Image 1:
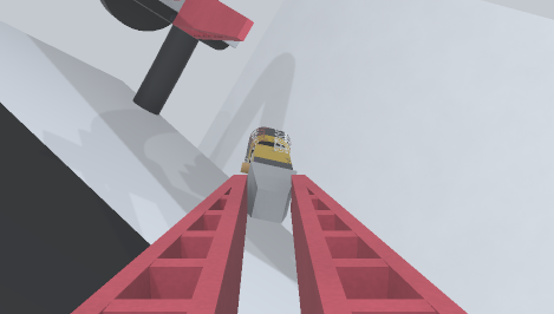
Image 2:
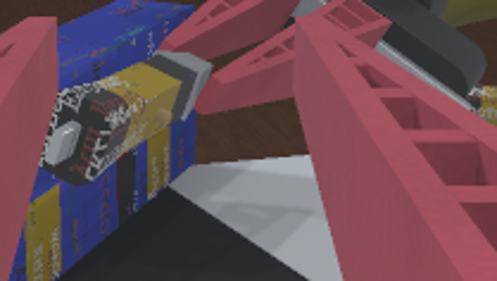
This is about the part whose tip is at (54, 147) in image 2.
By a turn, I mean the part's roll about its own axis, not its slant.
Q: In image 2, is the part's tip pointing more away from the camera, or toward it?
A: toward
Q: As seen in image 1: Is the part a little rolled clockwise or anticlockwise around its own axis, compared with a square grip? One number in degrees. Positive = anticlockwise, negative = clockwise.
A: -13
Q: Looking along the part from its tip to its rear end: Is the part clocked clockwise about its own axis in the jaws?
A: no
